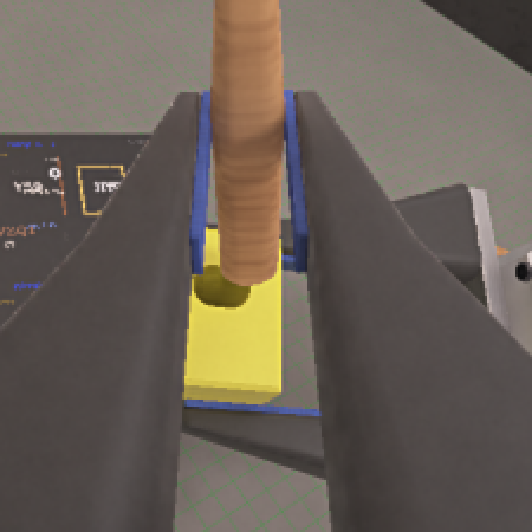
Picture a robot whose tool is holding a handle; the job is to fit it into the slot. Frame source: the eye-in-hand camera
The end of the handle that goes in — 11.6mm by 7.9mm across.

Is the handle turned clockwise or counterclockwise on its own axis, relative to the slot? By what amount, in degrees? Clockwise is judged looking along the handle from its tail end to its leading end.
3° counterclockwise

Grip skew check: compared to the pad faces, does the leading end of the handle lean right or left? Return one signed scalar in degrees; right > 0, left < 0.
0

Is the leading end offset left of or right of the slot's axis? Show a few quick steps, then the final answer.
Leading end at (249, 275), slot at (221, 286)
Gap along the axis ≈ 7.2 mm
Pushed straight in, it lands at (239, 285)
Its miss has a component of 17.8 px right
Scale that way ≈ 4.6 px/mm
Offset = 17.8 / 4.6 = 3.9 mm
Answer: right

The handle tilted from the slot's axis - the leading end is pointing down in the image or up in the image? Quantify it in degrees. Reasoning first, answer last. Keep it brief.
Leading end at (249, 275)
50 mm back along its center line: (247, 113)
If it were straight, that would be at (347, 171)
The difference has a component of 54.6 px up in the image
At about 5.79 px/mm, that's 54.6 / 5.79 = 9.4 mm
Its tail end leans asin(9.4 / 50) = 11° that way, so its leading end points down in the image
Answer: 11° down

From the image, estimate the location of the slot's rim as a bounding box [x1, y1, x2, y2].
[192, 264, 250, 308]

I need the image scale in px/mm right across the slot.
4.6

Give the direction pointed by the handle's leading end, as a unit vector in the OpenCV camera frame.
[0.02, 0.68, 0.73]

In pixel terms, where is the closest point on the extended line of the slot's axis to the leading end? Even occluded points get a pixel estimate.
(231, 275)
